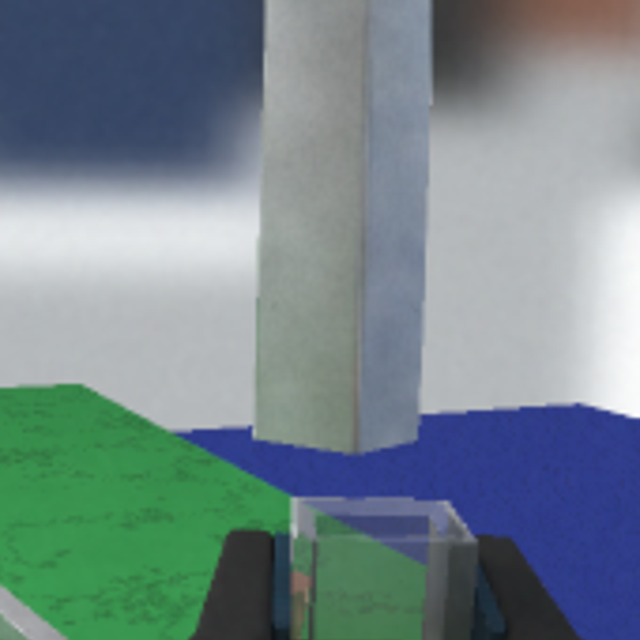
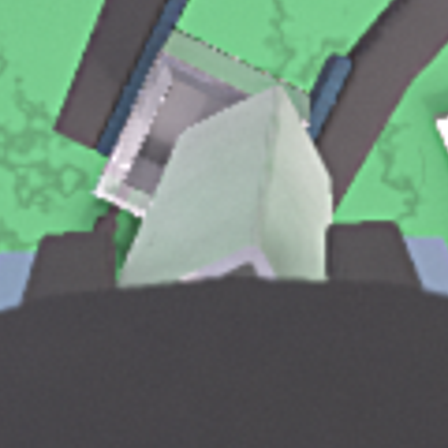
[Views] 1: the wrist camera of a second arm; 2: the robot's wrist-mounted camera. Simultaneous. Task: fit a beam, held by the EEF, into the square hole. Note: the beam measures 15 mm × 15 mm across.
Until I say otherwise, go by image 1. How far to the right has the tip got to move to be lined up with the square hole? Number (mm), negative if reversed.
5.6

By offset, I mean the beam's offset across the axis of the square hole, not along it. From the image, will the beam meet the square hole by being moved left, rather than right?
No

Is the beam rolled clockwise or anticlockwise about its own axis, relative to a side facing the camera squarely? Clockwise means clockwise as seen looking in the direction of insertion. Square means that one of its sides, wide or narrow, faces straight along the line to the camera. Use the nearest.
Clockwise

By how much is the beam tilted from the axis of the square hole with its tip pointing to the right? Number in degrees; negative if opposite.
0.0

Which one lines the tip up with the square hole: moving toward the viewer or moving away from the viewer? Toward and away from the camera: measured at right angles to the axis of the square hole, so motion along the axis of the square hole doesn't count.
Away

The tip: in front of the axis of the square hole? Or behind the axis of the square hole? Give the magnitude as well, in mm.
In front, 6.0 mm

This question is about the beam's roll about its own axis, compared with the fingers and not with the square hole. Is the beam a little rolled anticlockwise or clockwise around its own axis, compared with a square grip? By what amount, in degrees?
Anticlockwise, 25.2°
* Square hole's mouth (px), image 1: (378, 516)
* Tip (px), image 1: (336, 439)
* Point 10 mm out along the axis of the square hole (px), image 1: (382, 439)
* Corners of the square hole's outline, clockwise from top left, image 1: (314, 501), (430, 504), (450, 533), (318, 530)
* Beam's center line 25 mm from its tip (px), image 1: (344, 229)
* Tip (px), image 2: (255, 160)
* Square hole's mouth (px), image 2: (199, 159)
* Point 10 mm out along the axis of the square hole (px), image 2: (193, 175)
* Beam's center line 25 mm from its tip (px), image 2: (246, 206)
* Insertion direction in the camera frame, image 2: [0.06, -0.20, 0.98]
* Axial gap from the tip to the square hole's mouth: 10.8 mm
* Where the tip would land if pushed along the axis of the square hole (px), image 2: (258, 143)
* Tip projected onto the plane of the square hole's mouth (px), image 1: (332, 525)

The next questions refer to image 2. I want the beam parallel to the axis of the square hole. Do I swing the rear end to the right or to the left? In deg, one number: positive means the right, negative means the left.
0.0
